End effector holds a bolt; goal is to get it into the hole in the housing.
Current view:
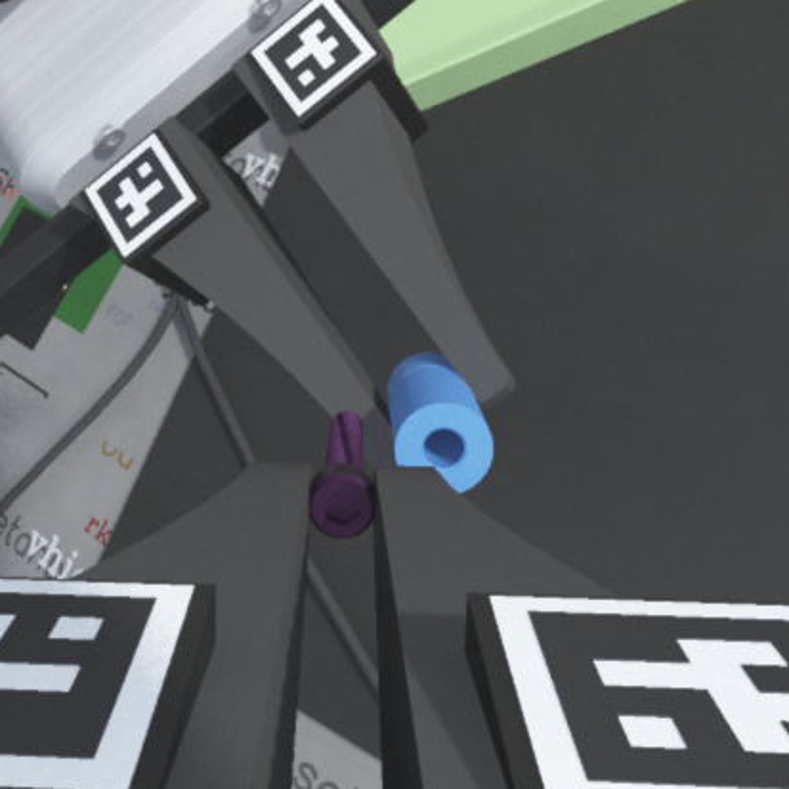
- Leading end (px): (346, 426)
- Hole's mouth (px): (443, 449)
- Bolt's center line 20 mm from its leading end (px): (343, 474)
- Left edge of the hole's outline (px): (423, 452)
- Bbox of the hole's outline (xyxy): [423, 429, 464, 468]
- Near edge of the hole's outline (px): (441, 430)
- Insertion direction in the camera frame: [0.06, -0.20, 0.98]
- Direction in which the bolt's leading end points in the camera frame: [0.08, -0.14, 0.99]
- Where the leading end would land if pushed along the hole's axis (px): (346, 399)
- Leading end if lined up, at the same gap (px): (452, 480)

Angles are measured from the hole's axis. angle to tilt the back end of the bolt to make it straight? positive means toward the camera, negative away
-4°

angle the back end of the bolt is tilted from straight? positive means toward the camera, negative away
+4°

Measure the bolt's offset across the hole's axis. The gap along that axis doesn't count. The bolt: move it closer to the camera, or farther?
Farther
